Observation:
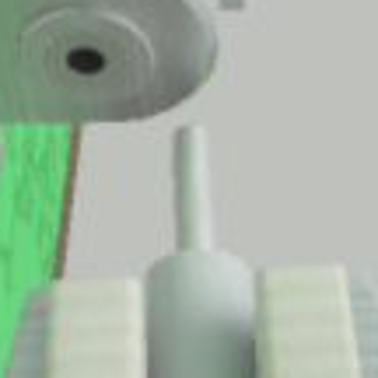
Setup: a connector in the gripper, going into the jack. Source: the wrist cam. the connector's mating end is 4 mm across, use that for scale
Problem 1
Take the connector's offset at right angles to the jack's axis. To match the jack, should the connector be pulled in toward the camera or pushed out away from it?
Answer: Pulled in
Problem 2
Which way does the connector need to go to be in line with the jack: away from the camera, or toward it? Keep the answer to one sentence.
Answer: It needs to go toward the camera.
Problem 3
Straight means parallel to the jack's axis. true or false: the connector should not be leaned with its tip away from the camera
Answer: false
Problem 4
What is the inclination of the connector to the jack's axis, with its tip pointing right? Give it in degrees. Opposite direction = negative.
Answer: -4
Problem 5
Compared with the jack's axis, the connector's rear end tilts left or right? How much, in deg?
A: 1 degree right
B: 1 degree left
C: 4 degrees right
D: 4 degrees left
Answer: C
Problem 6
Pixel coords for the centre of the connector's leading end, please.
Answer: [189, 132]
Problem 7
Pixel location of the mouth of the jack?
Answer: [85, 60]
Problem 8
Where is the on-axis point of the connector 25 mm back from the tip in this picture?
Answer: [200, 342]
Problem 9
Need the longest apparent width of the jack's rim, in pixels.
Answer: 41 px
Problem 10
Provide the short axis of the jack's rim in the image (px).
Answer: 28 px
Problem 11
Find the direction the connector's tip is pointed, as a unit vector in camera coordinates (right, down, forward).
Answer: [-0.07, -0.74, 0.67]
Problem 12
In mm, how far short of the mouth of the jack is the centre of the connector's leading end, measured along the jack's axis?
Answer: 2.5 mm
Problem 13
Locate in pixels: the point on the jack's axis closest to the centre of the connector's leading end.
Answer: [83, 78]
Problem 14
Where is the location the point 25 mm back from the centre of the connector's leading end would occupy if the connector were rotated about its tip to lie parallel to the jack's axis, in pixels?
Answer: [182, 337]
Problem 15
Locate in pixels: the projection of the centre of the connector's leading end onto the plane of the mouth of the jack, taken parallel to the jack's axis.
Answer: [189, 114]
